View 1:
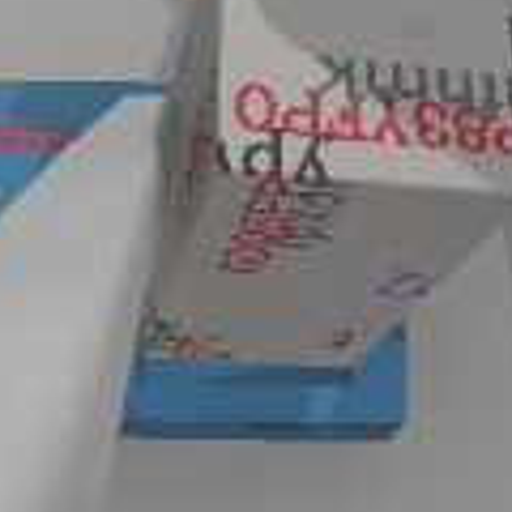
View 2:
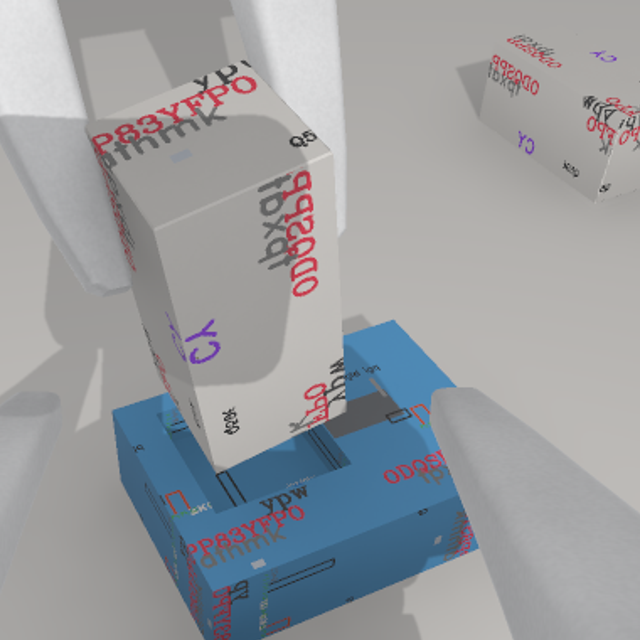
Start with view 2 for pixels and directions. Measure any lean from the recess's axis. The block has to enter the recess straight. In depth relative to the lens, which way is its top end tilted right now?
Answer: Toward the lens
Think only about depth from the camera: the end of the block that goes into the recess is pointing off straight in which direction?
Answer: Away from the camera
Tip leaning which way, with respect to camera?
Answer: Away from the camera.
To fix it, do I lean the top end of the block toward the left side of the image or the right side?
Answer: Right side
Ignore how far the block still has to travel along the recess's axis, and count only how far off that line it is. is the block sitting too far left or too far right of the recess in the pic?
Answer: too far left
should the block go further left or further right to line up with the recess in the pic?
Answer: further right
